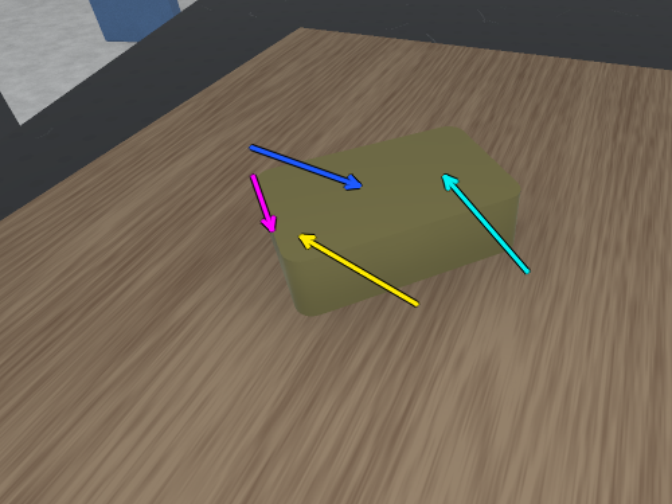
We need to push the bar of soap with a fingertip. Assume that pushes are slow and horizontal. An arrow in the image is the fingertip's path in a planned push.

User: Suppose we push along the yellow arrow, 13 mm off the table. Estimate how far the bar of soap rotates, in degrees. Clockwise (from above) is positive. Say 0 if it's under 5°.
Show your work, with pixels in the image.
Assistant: The push goes from (416, 304) to (301, 236).
In the image, it goes mostly left.
The center of mass is at (387, 210).
The push's line passes below the center of mass.
Pushing left, below the center of mass, turns it clockwise.
Answer: 34
